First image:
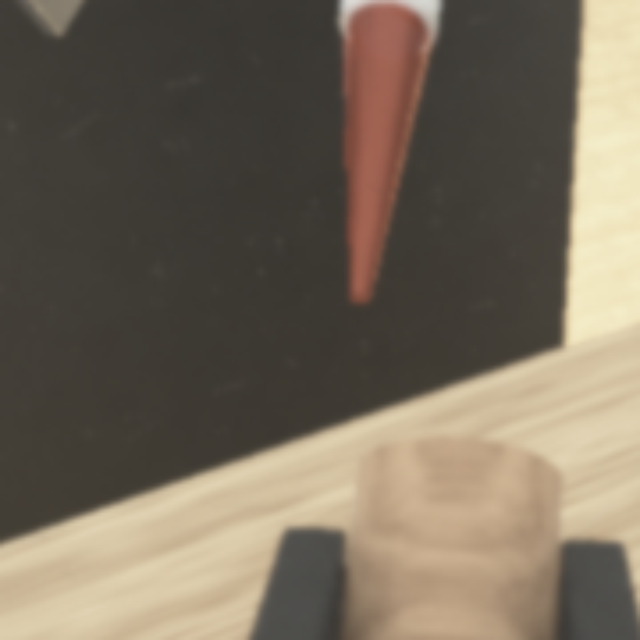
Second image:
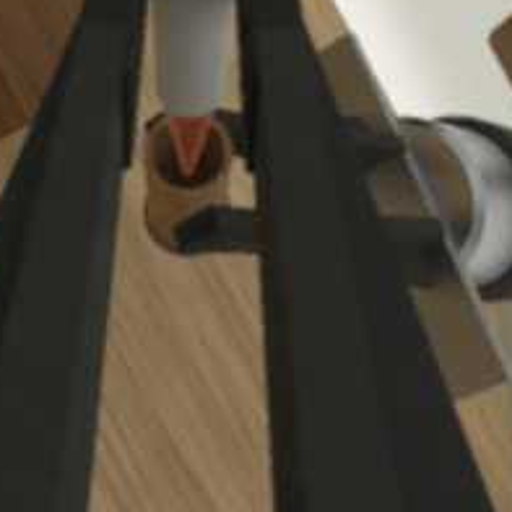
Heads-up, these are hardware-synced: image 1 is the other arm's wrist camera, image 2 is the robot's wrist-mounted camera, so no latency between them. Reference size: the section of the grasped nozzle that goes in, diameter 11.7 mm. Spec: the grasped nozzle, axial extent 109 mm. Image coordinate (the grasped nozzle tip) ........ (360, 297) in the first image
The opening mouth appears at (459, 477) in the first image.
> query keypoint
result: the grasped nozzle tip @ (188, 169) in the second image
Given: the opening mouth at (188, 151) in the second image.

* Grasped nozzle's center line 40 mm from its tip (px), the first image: (387, 32)
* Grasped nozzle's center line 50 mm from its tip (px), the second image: (190, 62)
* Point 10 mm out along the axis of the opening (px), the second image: (188, 135)
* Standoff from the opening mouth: 24.3 mm
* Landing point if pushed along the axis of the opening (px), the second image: (187, 207)
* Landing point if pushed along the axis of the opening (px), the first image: (340, 483)

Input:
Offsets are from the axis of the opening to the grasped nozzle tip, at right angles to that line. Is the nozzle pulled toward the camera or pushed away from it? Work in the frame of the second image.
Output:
pulled

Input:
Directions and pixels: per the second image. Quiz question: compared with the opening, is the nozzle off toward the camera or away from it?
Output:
Toward it

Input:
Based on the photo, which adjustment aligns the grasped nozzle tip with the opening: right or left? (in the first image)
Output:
Right
